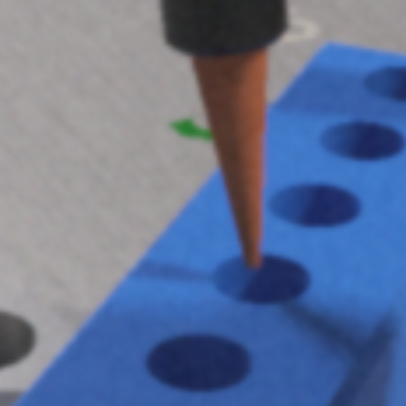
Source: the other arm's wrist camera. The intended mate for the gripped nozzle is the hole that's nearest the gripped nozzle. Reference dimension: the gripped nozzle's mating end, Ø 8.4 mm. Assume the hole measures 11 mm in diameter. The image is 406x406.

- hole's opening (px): [261, 278]
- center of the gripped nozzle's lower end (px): [253, 265]
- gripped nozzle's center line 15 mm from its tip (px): [238, 132]
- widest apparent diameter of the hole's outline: 101 px
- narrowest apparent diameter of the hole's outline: 50 px
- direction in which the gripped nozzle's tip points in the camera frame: [0.11, 0.90, 0.42]
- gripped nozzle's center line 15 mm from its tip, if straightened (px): [256, 139]
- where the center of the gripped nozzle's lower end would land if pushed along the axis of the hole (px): [252, 283]
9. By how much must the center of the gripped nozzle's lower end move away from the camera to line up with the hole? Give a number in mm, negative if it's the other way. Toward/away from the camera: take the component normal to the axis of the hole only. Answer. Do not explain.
1
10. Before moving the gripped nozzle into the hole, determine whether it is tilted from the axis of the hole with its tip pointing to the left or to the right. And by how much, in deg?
8 deg right
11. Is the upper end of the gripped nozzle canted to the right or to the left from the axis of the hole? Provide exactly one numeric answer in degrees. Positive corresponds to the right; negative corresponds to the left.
-8
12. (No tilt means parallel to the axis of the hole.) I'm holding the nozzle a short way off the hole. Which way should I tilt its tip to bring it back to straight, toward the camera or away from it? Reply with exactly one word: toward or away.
away
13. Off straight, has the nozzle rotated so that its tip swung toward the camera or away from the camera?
Toward the camera
